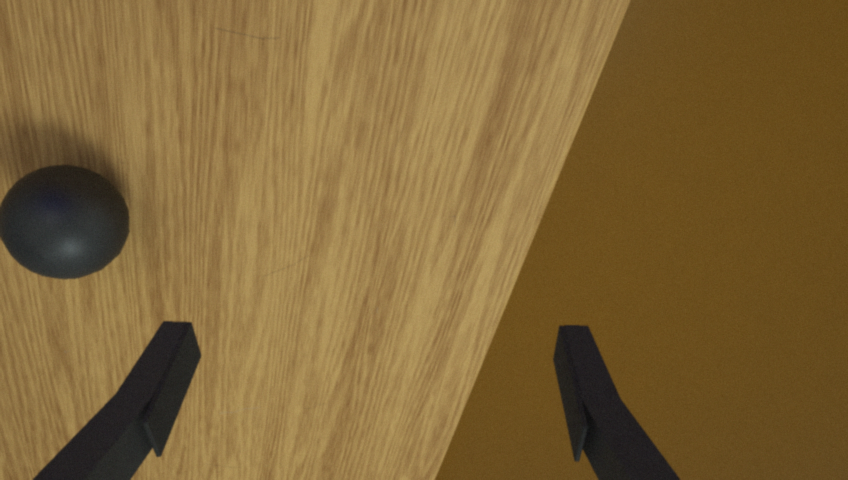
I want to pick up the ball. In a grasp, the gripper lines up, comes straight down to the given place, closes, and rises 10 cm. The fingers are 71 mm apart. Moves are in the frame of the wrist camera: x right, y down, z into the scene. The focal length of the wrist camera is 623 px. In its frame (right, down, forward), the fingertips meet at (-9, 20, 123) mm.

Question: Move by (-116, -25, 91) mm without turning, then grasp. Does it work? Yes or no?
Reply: Yes

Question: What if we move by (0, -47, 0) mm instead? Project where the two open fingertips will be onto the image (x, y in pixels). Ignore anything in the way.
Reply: (197, 103) and (555, 106)

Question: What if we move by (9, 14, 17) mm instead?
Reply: (264, 388) and (578, 392)

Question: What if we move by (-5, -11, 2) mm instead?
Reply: (173, 281) and (527, 284)

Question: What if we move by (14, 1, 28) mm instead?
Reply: (294, 322) and (587, 325)

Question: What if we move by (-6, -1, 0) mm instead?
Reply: (166, 332) and (525, 336)

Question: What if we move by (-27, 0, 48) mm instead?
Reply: (162, 311) and (421, 313)
